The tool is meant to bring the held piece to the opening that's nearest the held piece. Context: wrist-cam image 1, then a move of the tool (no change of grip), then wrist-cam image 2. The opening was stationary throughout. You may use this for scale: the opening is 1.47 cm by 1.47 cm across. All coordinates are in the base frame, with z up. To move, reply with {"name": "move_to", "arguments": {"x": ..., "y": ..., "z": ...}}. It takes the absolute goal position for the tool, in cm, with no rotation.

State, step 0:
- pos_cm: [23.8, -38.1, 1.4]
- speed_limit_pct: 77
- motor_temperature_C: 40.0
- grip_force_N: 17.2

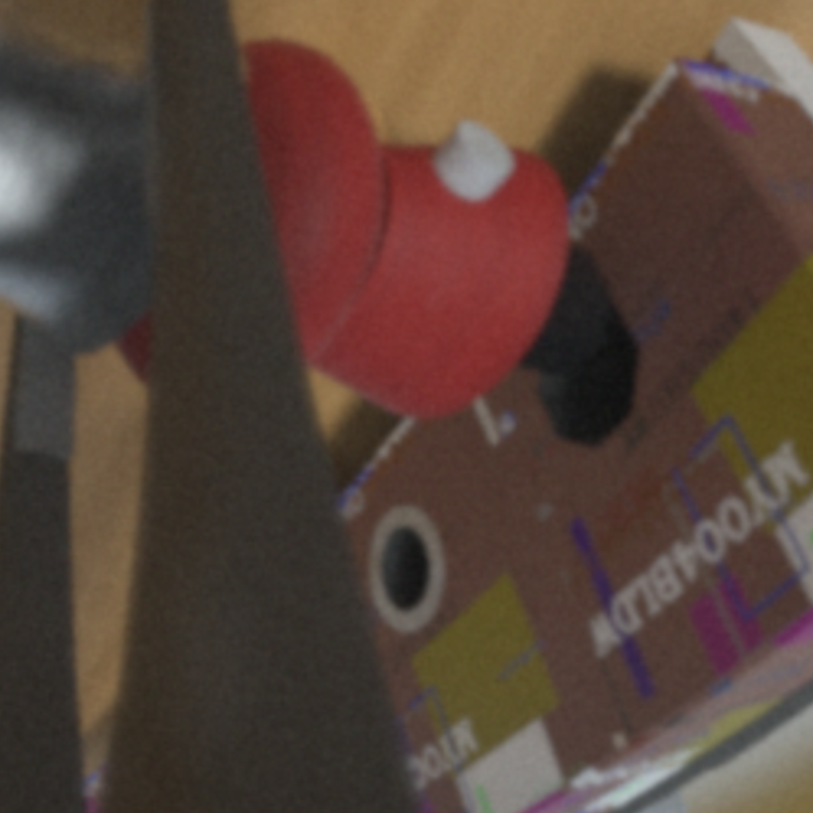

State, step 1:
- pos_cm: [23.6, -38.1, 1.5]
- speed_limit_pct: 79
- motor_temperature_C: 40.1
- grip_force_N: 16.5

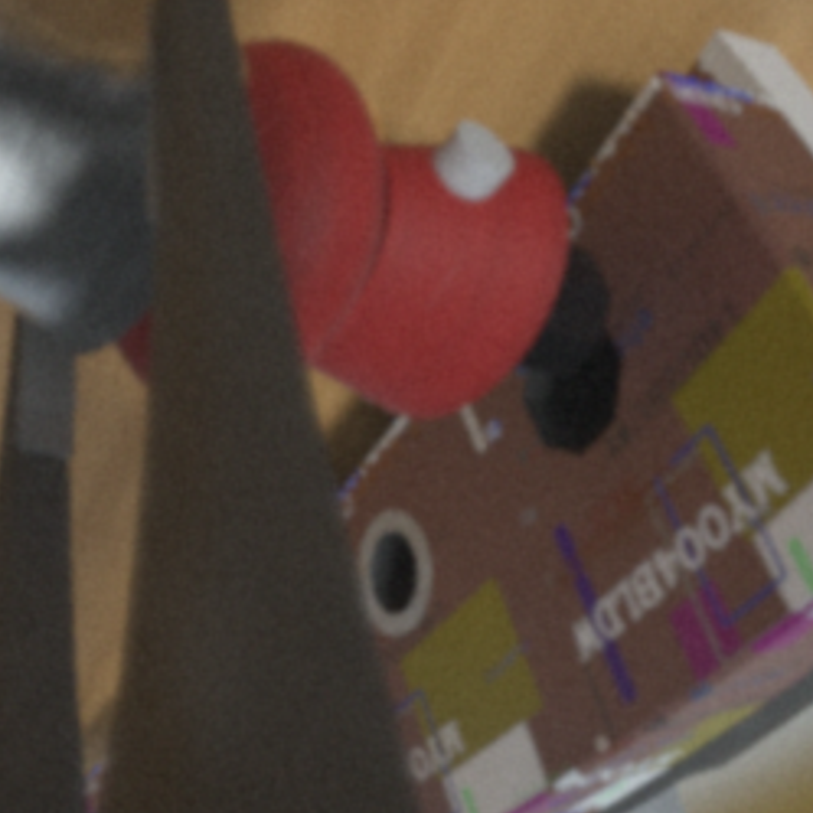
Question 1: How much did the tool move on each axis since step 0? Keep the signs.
[-0.2, 0.0, 0.1]

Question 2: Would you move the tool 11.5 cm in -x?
{"name": "move_to", "arguments": {"x": 12.1, "y": -38.1, "z": 1.5}}
